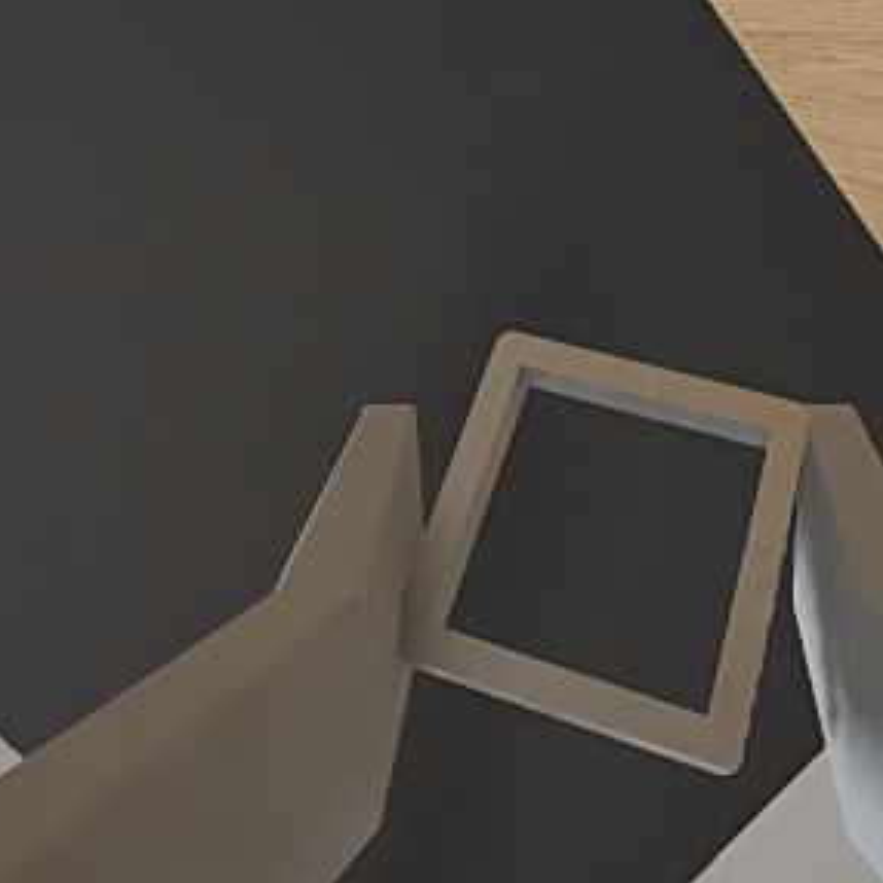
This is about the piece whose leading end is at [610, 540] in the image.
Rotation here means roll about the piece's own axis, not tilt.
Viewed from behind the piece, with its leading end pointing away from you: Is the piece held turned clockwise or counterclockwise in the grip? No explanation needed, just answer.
clockwise
